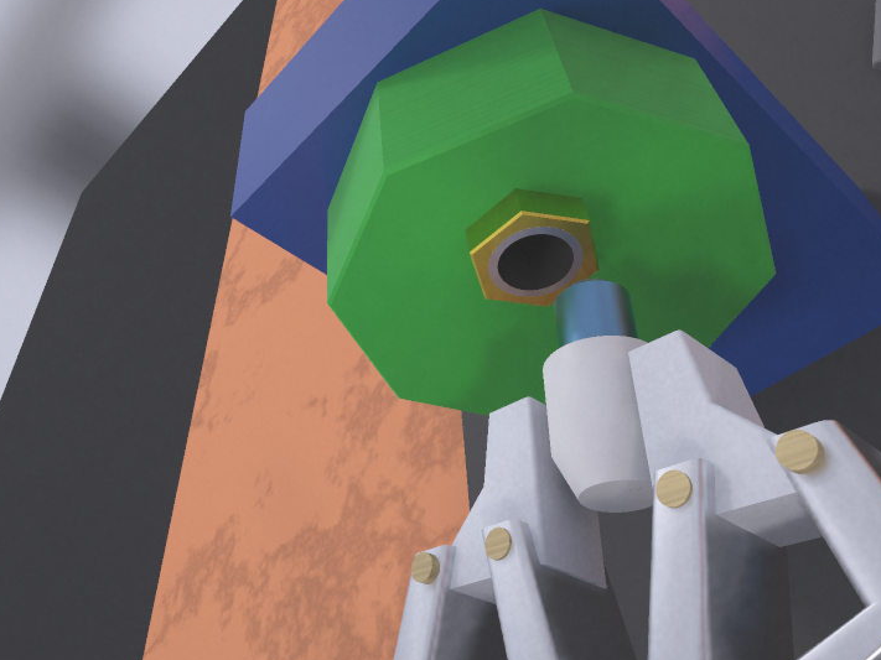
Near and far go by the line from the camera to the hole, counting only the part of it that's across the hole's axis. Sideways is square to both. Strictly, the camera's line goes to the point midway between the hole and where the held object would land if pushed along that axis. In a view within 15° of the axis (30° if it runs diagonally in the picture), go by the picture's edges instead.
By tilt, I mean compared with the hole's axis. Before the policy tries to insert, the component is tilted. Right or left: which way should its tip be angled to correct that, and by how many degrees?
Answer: Left, 7 degrees
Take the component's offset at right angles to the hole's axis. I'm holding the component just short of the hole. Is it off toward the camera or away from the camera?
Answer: It's off away from the camera.
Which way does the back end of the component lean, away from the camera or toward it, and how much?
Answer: Away from the camera, 8 degrees.
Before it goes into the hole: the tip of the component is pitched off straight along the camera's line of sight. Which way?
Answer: Toward the lens
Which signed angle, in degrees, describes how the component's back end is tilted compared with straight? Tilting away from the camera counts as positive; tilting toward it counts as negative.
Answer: +8°
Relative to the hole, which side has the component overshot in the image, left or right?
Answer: Right
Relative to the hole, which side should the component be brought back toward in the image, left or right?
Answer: Left
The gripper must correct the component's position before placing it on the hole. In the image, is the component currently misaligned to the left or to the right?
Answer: To the right
